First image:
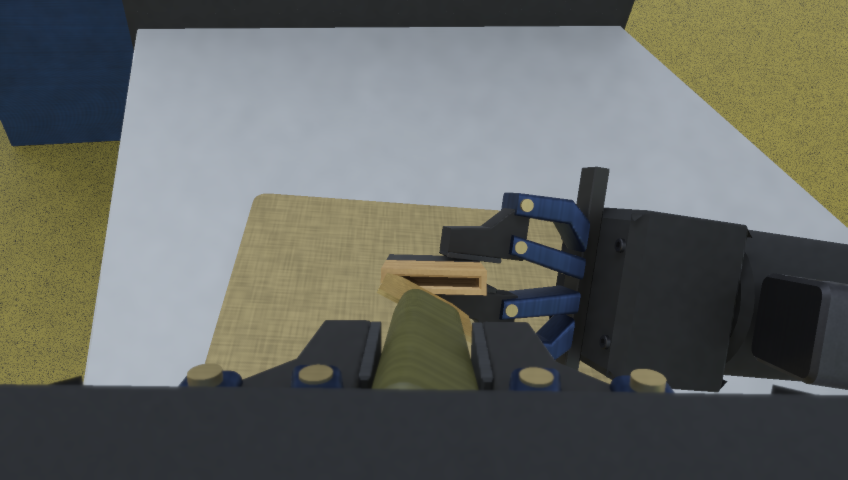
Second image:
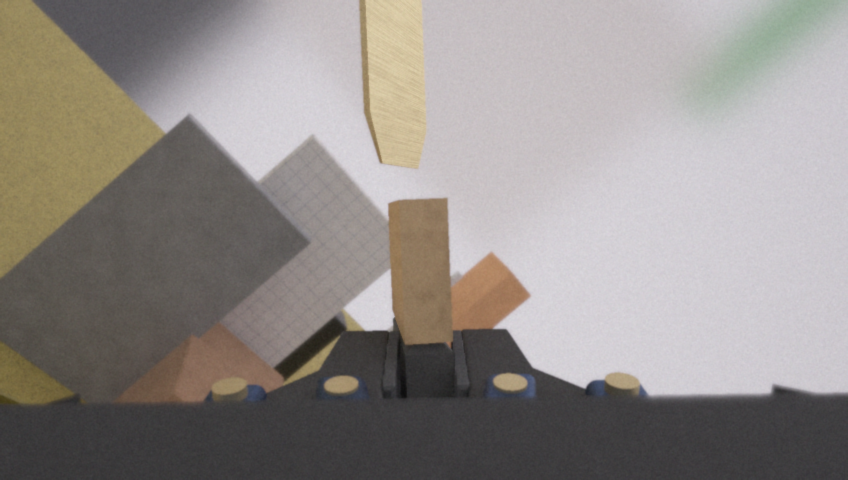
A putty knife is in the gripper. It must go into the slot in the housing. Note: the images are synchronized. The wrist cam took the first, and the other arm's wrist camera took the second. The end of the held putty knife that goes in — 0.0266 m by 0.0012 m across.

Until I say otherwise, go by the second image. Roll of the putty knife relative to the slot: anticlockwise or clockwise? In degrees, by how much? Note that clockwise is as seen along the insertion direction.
27° clockwise

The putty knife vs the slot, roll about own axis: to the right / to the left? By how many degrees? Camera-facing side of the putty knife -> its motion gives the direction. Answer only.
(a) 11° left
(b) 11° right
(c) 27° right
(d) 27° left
d

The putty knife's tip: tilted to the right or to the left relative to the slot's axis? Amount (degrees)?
0°

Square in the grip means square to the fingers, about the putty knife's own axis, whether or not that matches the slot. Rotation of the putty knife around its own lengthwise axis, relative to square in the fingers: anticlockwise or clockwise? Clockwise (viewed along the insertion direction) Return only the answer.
Clockwise

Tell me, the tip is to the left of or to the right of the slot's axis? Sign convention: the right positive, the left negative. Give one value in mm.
-2.1

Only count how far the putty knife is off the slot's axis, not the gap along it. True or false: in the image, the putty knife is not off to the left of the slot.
False

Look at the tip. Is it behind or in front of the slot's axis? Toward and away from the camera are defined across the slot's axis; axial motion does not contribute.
Behind

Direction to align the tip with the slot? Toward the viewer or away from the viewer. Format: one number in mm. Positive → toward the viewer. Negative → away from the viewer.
1.8
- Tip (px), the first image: (427, 291)
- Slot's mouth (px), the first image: (433, 281)
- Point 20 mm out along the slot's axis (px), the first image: (434, 292)
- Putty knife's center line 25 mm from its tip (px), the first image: (426, 307)
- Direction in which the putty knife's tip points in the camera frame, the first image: [0.01, -0.08, 1.00]
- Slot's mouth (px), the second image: (413, 200)
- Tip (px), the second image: (400, 166)
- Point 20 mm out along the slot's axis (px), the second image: (408, 89)
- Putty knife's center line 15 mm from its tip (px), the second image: (397, 84)
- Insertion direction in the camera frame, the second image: [0.04, 1.00, 0.05]
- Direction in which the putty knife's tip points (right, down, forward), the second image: [0.04, 1.00, 0.05]
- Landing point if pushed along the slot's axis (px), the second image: (401, 201)
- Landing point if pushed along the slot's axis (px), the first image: (427, 287)
